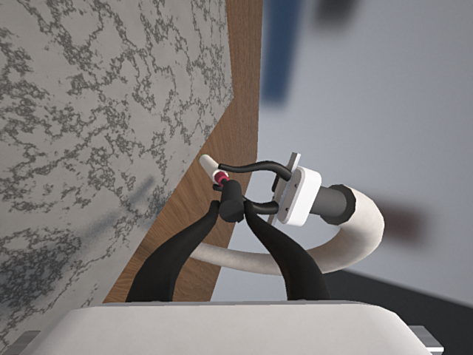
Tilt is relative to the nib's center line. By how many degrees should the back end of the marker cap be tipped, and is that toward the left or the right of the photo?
19°, toward the right.
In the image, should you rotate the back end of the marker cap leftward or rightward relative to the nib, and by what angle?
Rightward, 19°
